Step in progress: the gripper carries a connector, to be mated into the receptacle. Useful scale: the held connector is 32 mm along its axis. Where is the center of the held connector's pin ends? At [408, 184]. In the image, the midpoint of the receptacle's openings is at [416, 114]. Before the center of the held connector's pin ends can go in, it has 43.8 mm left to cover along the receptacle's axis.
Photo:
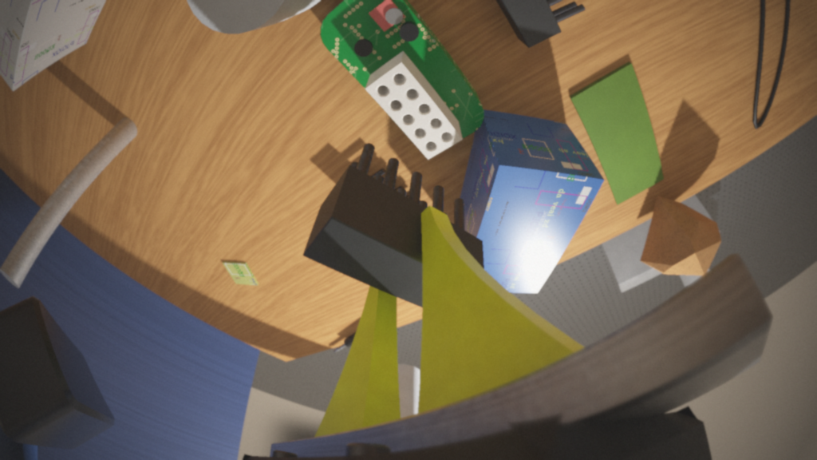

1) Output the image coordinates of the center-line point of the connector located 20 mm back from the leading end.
[401, 236]

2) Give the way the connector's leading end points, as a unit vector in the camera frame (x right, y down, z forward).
[0.09, -0.75, 0.65]

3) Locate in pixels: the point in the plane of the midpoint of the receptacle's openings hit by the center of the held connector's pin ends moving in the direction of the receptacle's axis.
[411, 116]

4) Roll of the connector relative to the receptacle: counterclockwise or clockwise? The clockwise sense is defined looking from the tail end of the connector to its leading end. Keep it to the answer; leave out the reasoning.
Counterclockwise

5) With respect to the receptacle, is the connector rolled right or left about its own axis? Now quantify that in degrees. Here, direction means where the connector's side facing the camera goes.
Left, 17.8°

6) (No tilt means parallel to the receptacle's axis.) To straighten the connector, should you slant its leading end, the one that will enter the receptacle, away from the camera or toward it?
away

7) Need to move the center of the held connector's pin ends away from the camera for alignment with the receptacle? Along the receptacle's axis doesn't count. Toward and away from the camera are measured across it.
No

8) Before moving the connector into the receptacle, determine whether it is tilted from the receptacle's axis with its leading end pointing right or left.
Right

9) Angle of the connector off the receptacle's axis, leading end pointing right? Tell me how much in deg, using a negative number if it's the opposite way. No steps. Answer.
4.2
